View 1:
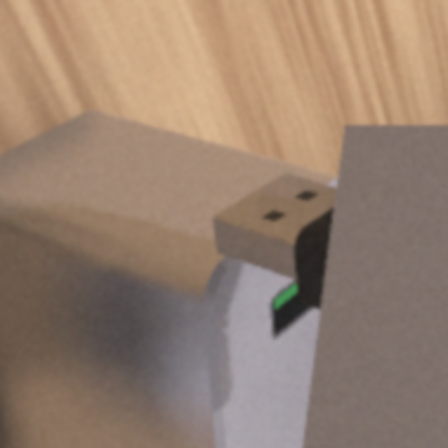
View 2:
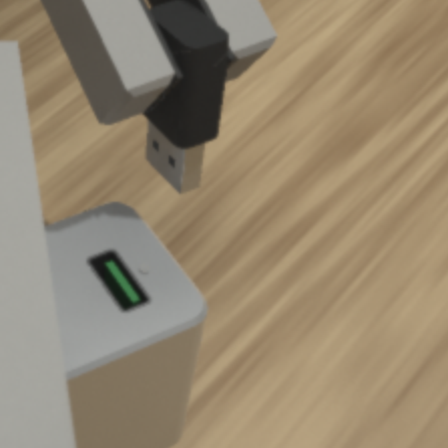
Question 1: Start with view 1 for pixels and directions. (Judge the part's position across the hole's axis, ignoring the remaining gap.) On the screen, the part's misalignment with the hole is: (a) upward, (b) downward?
(a) upward

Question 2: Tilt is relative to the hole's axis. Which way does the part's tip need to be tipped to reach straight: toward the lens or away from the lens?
Toward the lens, by 5°.

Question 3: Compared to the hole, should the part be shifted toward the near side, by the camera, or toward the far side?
Toward the far side, 24 mm.

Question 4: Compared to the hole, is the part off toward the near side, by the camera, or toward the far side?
Toward the near side, 24 mm.

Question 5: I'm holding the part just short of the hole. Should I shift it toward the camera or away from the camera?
I should shift it away from the camera.
